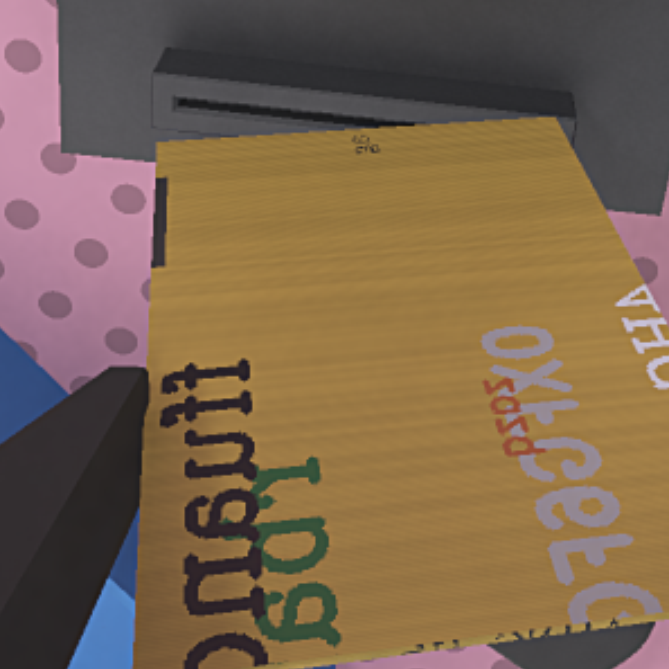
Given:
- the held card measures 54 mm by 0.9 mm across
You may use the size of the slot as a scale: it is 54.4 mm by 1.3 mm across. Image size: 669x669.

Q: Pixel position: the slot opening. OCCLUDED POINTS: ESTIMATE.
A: (363, 124)

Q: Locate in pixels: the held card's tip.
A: (361, 131)

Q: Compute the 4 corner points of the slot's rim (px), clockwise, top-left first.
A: (184, 101), (540, 139), (539, 147), (184, 109)

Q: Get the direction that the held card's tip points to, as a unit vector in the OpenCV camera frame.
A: [-0.18, -0.48, 0.86]

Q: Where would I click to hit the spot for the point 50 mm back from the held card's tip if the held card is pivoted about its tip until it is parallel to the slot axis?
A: (326, 350)

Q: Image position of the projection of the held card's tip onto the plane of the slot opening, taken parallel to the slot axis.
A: (367, 91)

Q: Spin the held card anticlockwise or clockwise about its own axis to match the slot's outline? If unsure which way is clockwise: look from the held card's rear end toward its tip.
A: clockwise

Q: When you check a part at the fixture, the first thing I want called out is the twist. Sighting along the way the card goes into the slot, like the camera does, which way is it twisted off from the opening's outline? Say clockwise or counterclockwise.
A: counterclockwise

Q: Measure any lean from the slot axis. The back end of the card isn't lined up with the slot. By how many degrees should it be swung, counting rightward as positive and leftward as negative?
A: -11°

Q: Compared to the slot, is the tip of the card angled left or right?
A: Left.

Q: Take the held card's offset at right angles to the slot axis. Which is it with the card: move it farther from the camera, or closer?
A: Move it farther from the camera, 5.3 mm.

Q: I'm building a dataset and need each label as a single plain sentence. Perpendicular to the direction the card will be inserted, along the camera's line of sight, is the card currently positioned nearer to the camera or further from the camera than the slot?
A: It is positioned nearer to the camera.
